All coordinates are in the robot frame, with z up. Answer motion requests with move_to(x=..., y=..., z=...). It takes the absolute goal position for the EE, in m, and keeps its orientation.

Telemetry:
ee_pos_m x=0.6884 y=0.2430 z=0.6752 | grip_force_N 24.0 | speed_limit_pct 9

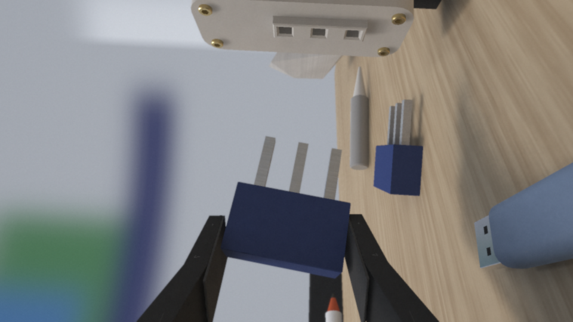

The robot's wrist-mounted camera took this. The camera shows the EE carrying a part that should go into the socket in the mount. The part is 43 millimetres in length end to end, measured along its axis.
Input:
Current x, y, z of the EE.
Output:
x=0.6884 y=0.2430 z=0.6752
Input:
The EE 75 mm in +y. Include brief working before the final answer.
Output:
Now at x=0.6884 y=0.2430 z=0.6752
Move by x=0.0000 y=0.0750 z=0.0000
x: 0.6884 + 0.0000 = 0.6884
y: 0.2430 + 0.0750 = 0.3180
z: 0.6752 + 0.0000 = 0.6752
Answer: move_to(x=0.6884, y=0.3180, z=0.6752)
